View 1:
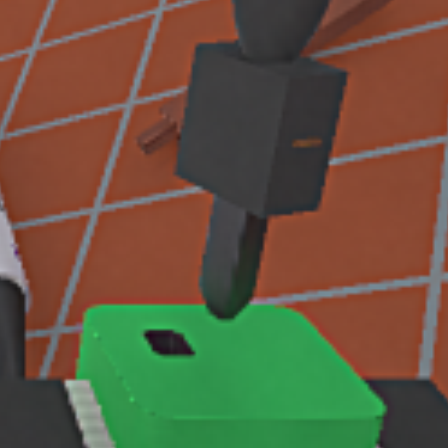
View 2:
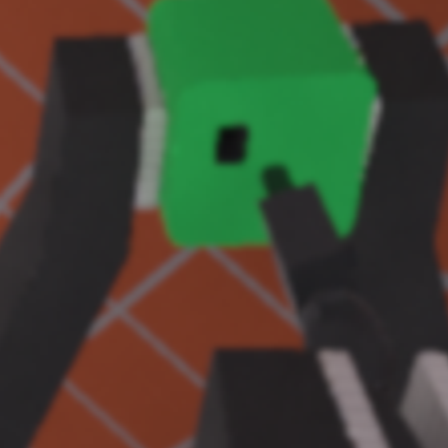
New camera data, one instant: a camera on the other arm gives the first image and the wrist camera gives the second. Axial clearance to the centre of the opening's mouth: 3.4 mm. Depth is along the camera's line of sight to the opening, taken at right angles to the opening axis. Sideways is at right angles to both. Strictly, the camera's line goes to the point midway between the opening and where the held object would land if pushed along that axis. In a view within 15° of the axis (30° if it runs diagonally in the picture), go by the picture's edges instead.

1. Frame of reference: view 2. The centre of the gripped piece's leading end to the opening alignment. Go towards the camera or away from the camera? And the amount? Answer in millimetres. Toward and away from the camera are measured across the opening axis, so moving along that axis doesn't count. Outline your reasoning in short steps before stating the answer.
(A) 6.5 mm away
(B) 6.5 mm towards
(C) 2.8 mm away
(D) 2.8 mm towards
View 2: tip at (271, 172), opening at (231, 145)
View 1: tip at (220, 315), opening at (168, 343)
Let g be the gap along the axis, d the offset away from view 2's camera, and s the offset to the right in view 2
s ≈ 2.8 mm
In view 2 it looks 4.2 mm out along the axis: 0.56 g + 0.83 d - 0.01 s = 4.2
In view 1 it looks 3.1 mm out along the axis: 0.9 g - 0.31 d + 0.31 s = 3.1
Solving: g = 3.4 mm, d = 2.8 mm
=> D

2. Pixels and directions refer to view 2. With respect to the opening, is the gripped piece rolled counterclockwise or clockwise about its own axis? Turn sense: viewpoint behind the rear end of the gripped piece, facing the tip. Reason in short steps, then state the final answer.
Across its tip, its midline runs from (265, 174) to (278, 169)
Matched to the opening, that would run from (265, 172) to (278, 171)
So it's rolled about 19° counterclockwise
=> Counterclockwise
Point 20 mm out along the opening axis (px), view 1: (205, 130)
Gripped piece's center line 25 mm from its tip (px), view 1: (273, 34)
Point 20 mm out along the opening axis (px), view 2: (273, 254)
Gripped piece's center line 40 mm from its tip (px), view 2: (379, 425)
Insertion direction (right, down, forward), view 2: [0.00, -0.60, 0.80]
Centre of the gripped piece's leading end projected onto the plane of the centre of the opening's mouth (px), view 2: (264, 154)
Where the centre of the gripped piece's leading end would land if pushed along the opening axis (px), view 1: (214, 350)
